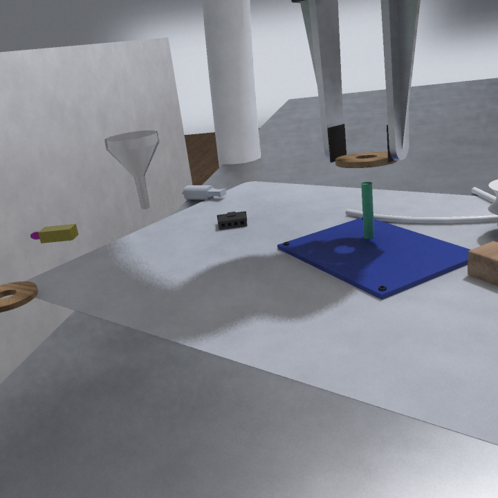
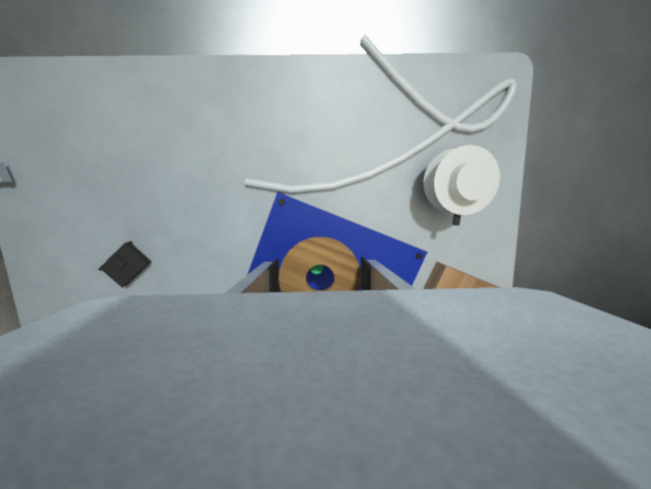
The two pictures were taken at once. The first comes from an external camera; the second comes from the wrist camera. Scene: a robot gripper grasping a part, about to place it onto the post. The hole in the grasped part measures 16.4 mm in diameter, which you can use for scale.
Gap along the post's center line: 17 mm
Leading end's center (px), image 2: [320, 276]
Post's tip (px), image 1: [366, 183]
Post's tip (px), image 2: [316, 267]

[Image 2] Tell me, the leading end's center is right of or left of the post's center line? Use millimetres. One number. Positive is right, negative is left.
+1

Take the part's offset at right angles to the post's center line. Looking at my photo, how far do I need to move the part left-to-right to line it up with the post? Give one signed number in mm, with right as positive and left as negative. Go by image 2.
-1 mm
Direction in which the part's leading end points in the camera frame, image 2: [-0.03, -0.15, 0.99]

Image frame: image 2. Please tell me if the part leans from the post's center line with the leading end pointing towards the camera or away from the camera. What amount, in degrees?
Away, 4°
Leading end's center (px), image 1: [366, 162]
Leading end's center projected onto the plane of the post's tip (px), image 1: [367, 183]
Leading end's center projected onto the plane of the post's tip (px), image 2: [318, 269]
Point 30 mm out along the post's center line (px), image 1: [364, 144]

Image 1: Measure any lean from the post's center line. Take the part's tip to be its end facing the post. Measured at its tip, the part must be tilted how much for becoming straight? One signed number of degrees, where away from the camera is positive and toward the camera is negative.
+4°
